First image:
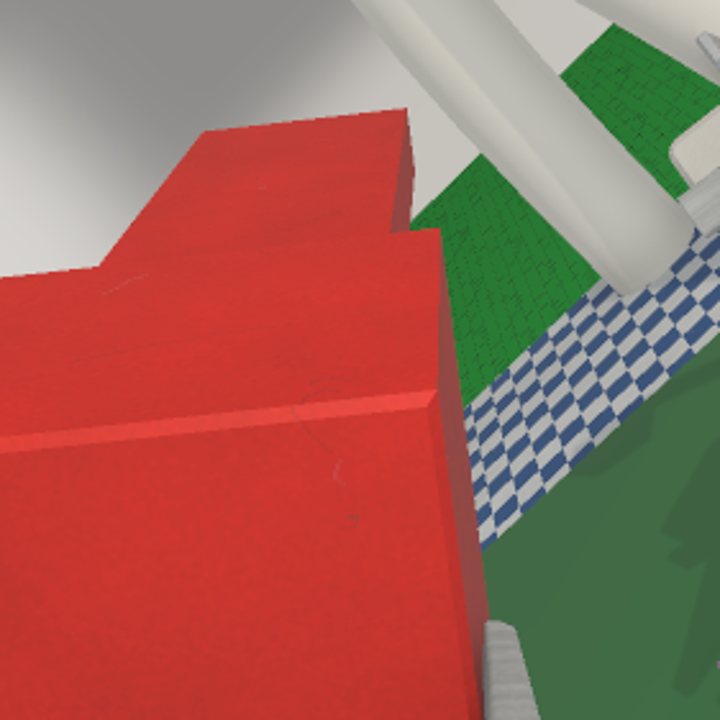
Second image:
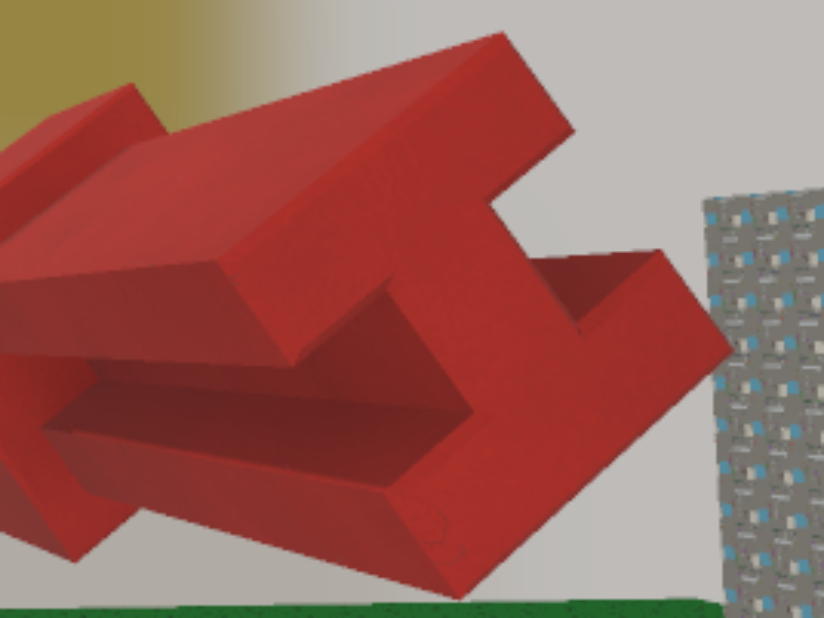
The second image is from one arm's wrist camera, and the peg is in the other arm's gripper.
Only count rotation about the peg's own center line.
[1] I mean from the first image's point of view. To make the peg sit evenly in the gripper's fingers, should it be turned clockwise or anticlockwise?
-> Clockwise
